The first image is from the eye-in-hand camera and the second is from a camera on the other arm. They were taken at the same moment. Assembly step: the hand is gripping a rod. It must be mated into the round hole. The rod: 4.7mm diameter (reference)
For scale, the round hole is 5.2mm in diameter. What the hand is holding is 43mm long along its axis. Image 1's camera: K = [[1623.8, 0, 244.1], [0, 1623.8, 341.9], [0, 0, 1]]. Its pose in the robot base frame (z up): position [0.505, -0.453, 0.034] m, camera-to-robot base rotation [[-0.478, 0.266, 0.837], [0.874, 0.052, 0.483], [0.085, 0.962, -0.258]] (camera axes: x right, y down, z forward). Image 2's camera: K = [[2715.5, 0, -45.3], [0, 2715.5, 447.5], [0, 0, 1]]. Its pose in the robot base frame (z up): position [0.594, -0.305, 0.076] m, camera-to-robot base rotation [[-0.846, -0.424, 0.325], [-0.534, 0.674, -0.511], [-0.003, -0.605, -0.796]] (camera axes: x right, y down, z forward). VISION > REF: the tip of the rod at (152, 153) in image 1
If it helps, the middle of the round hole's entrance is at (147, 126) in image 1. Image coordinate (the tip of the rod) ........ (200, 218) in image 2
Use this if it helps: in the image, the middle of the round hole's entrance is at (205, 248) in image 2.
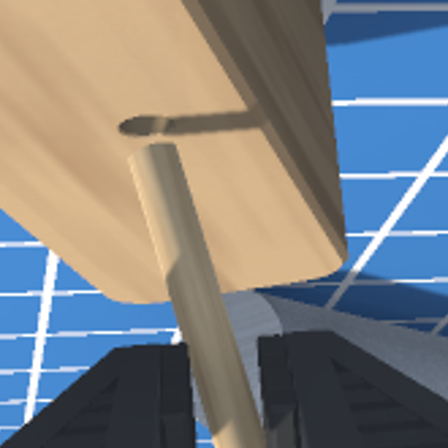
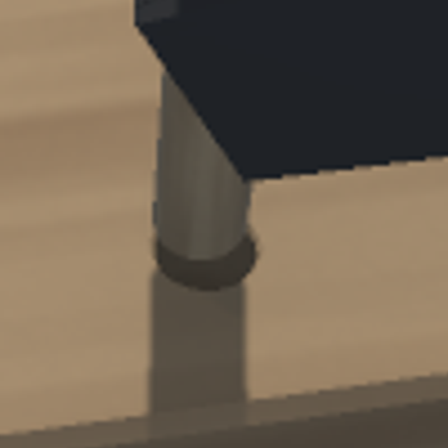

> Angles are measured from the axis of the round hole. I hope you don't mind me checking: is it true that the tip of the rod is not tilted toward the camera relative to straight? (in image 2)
Yes
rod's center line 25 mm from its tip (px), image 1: (228, 401)
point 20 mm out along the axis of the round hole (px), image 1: (162, 330)
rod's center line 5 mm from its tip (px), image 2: (205, 165)
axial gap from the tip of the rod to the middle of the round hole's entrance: 2.5 mm
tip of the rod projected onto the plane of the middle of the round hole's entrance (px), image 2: (196, 252)
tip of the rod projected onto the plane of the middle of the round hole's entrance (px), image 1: (150, 128)
